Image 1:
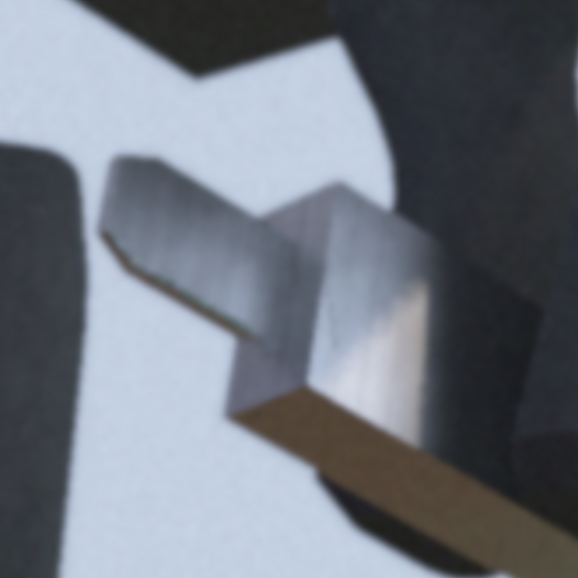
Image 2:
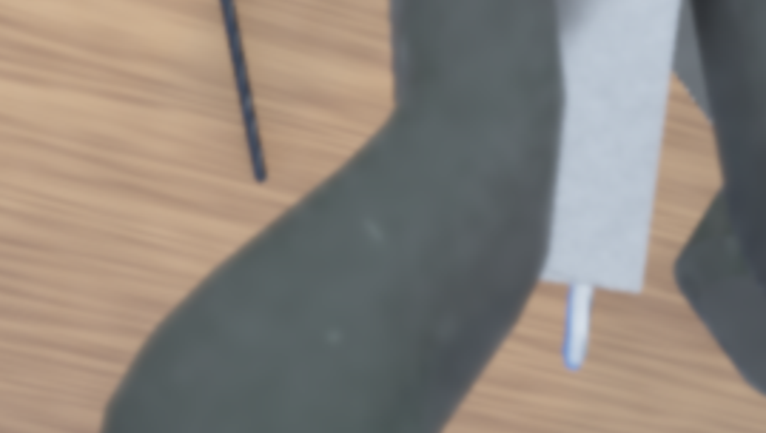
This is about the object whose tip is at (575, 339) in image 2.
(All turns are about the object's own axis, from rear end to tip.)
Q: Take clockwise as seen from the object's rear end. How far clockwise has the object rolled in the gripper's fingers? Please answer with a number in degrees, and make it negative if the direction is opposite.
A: +10

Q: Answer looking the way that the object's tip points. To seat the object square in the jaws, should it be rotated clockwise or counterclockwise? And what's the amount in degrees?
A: 10° counterclockwise

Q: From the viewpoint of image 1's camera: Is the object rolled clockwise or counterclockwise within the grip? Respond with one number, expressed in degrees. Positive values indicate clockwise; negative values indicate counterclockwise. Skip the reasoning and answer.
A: -10
